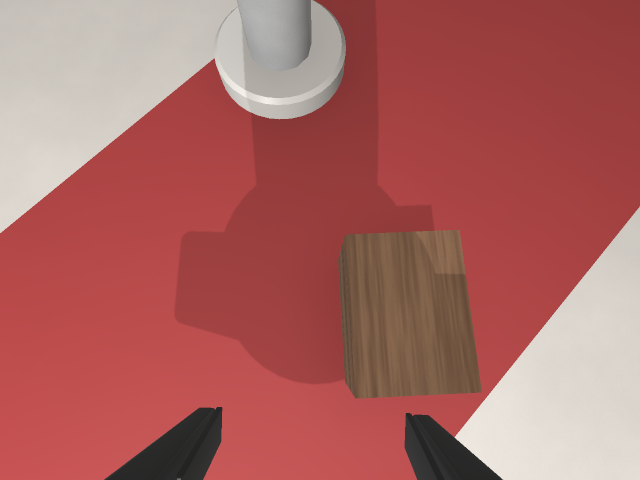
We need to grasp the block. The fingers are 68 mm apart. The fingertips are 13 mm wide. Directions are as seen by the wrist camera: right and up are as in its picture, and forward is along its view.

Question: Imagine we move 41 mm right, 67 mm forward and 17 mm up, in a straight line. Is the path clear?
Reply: No.

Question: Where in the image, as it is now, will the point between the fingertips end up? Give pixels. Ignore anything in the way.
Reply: (390, 336)

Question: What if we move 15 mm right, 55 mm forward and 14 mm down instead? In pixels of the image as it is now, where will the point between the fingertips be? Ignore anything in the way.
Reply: (344, 402)

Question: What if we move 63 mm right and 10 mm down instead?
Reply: (482, 452)
